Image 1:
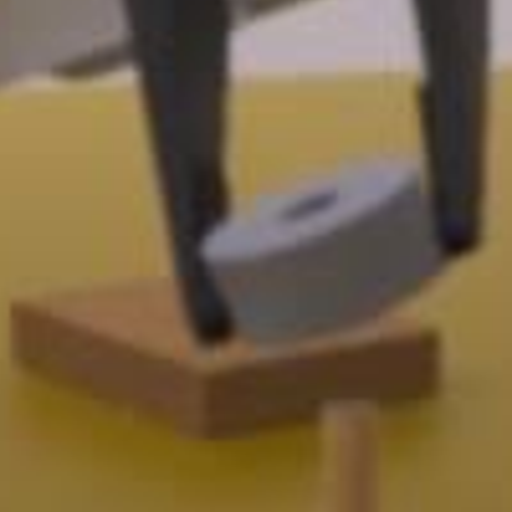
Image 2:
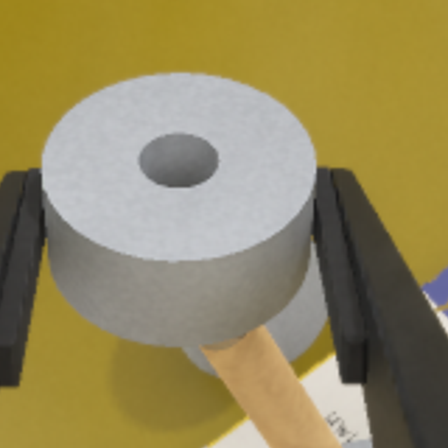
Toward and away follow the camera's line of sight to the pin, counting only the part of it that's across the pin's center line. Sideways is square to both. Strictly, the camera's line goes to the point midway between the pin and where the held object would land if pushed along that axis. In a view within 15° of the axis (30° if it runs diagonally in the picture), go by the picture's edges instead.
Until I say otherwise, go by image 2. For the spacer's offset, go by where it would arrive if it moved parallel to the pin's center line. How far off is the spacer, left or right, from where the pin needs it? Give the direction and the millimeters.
1 mm right

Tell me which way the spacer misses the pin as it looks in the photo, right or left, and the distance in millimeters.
Right, 1 millimeter

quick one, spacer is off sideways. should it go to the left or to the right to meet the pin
to the left

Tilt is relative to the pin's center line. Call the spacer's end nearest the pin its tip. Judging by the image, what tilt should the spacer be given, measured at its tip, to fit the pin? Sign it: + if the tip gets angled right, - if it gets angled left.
22.8°
